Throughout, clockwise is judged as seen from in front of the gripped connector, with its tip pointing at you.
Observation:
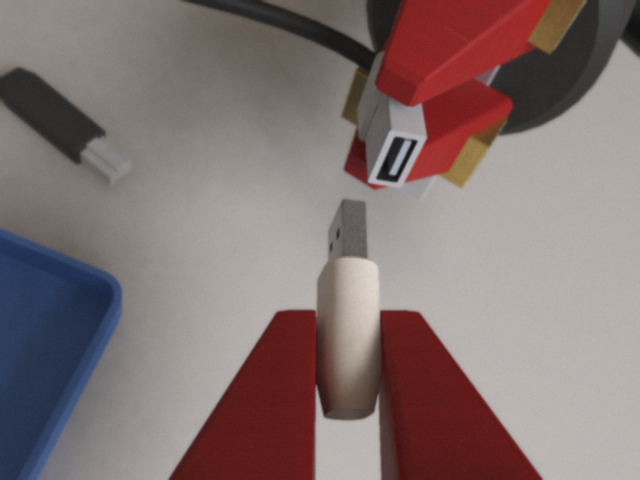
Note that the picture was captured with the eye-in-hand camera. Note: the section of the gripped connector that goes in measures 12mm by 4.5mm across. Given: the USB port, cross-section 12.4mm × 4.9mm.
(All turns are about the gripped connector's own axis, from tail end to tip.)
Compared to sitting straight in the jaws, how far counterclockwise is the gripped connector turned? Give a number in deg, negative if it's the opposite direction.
13
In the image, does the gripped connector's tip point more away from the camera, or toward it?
away
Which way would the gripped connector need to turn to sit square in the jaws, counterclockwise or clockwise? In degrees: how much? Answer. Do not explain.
13° clockwise
